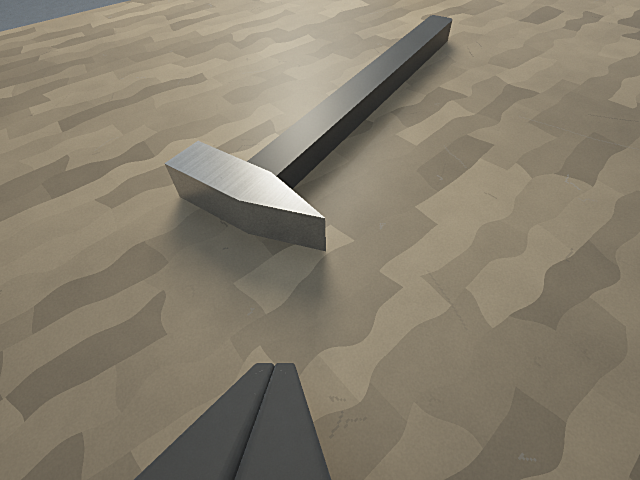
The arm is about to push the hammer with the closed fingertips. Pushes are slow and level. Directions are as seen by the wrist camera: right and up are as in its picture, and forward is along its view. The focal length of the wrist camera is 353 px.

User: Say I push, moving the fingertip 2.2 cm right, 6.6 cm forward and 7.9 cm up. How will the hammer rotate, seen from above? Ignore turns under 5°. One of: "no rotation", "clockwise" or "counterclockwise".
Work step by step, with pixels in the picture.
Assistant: The push goes from [275, 371] to [336, 164].
In the picture, it goes mostly up.
The center of mass is at [265, 170].
The push's line passes right of the center of mass.
Pushing up, right of the center of mass, turns it counterclockwise.
Answer: counterclockwise
